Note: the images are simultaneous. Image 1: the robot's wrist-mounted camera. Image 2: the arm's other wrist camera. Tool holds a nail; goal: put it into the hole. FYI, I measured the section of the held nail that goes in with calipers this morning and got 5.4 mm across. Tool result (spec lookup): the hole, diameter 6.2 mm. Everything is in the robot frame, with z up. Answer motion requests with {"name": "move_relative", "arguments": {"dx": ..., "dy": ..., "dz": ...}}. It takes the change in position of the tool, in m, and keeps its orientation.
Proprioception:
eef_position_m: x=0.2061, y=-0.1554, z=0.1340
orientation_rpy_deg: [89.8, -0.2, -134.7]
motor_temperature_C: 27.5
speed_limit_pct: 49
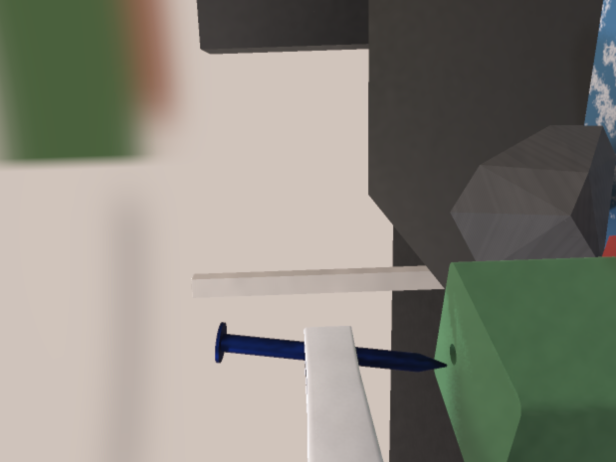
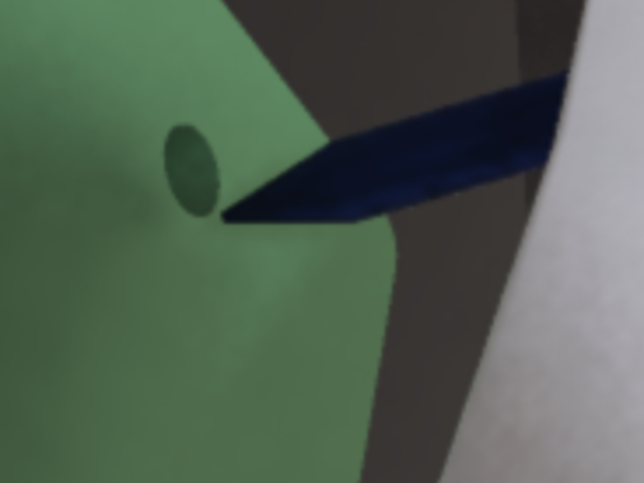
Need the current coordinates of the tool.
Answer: x=0.2061, y=-0.1554, z=0.1340
